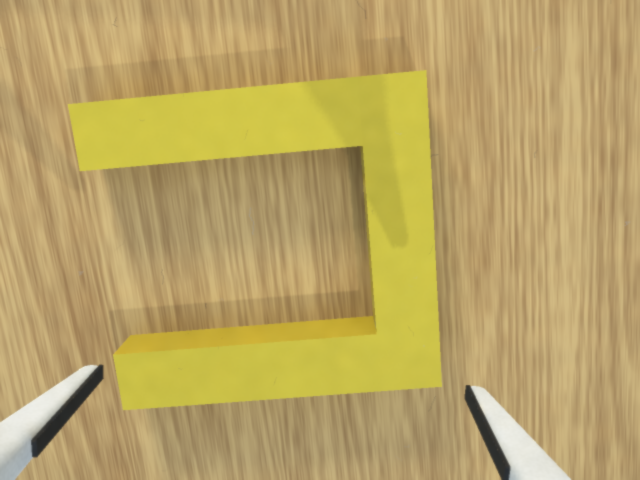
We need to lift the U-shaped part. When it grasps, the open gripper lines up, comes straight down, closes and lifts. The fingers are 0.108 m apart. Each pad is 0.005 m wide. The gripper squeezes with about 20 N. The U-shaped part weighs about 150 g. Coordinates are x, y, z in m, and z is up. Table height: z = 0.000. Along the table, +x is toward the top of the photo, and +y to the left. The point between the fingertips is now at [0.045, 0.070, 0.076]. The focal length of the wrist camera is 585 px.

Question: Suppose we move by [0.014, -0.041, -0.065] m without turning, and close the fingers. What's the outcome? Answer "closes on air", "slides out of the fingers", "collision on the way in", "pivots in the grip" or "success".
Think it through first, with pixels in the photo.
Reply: Open fingertips: [263, 269] and [533, 284]
Their height above the table: 0.011 m
Way in: clear.
The fingers overlap it by 0.010 m from their tips.
Width at the pads: 0.024 m
Once gripped, the pads press on it about 5° from head-on.
Weight: about 150 g
Center of mass: [295, 243], 0.043 m horizontally from the middle of where it's gripped
The pads can hold that.
Answer: success

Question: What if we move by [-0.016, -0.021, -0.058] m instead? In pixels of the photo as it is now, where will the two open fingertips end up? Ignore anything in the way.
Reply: [214, 344] and [483, 358]

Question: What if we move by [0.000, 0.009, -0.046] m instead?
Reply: [125, 317] and [412, 333]

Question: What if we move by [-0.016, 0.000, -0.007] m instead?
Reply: [116, 410] and [457, 429]

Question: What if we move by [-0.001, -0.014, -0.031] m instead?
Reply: [176, 334] and [484, 351]

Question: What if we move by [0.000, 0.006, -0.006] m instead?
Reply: [93, 362] and [441, 381]
